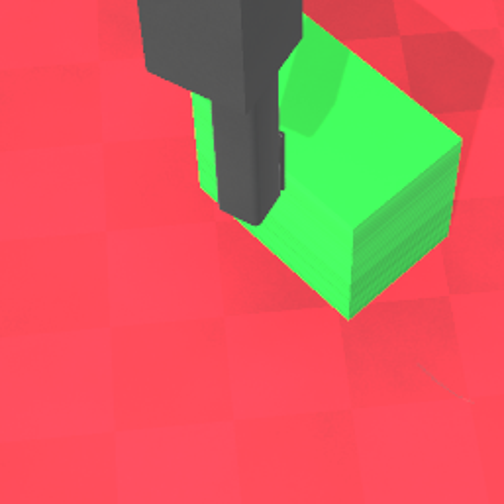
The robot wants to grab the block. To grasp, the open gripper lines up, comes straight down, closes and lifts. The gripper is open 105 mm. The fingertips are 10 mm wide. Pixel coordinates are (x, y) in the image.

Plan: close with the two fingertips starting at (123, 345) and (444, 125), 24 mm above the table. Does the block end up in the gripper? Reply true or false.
true
